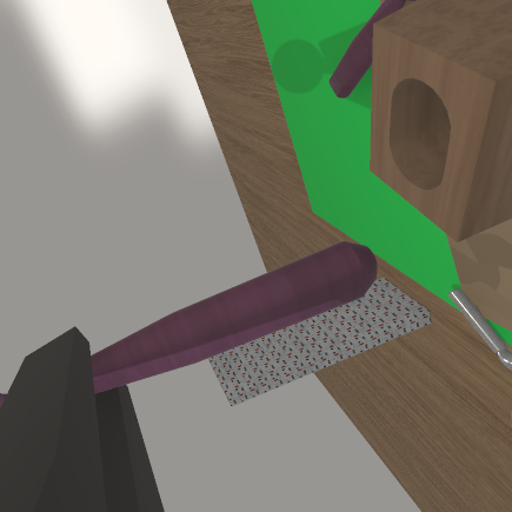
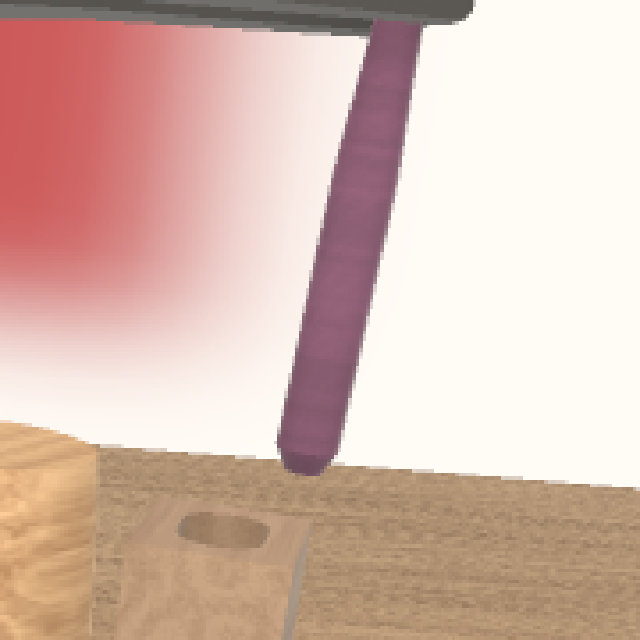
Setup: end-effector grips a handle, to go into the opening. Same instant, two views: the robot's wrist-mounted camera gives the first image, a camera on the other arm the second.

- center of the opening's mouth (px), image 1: [416, 137]
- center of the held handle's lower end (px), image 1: [369, 262]
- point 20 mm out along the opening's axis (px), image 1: [294, 197]
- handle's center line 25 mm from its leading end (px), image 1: [263, 306]
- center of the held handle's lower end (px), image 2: [303, 468]
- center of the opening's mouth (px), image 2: [223, 530]
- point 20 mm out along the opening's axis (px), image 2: [244, 390]
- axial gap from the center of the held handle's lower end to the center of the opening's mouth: 2.1 mm
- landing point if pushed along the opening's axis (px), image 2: [301, 481]
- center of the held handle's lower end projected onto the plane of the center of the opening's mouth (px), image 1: [378, 258]
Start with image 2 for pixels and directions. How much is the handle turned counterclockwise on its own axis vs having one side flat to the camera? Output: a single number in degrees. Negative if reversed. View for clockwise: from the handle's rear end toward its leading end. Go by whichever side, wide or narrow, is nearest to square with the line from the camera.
-2.3
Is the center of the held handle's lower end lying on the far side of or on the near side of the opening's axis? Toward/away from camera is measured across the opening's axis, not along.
far side
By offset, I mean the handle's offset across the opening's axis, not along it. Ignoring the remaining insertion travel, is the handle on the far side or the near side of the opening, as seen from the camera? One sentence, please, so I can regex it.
It is on the far side.
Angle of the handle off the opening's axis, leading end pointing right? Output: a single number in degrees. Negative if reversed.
-2.7
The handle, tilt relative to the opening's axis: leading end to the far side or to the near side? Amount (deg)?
far side, 0.1°
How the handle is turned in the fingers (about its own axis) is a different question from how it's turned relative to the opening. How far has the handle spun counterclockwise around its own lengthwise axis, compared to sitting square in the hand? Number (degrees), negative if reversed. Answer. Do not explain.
-20.9
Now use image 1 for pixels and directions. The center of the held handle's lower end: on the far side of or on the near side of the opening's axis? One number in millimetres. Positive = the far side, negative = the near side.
35.8
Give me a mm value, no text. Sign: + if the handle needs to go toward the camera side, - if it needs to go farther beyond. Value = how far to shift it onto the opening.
35.8
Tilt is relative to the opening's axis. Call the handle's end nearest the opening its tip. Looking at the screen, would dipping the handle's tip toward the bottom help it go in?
No
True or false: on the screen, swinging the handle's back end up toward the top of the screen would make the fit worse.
True
